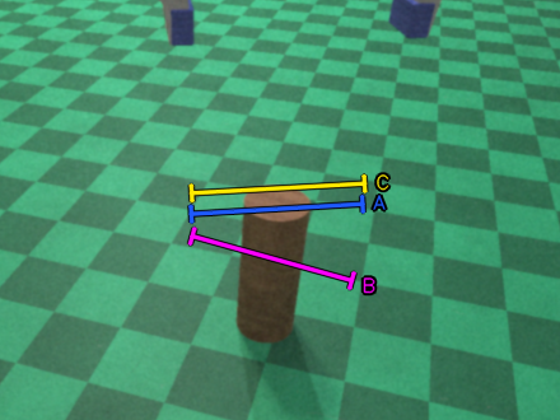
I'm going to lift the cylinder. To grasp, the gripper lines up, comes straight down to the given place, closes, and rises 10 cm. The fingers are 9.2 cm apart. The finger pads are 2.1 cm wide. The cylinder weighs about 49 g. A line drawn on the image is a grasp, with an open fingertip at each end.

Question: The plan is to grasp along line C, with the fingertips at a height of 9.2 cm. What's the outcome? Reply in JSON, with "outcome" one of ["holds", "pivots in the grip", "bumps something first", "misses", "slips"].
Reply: {"outcome": "misses"}
